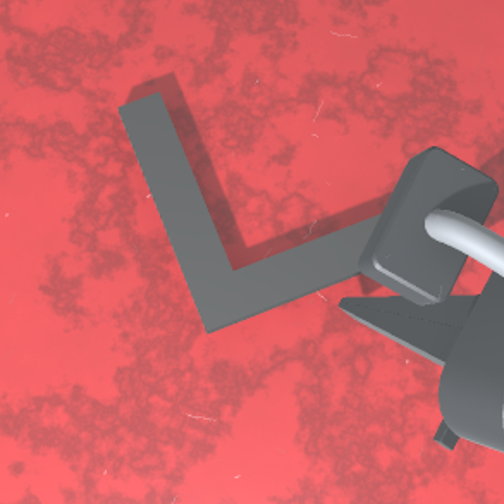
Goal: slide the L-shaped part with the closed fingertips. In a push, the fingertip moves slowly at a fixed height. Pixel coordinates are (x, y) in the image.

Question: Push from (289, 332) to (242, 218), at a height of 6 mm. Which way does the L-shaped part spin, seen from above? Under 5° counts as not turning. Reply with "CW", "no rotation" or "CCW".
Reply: no rotation
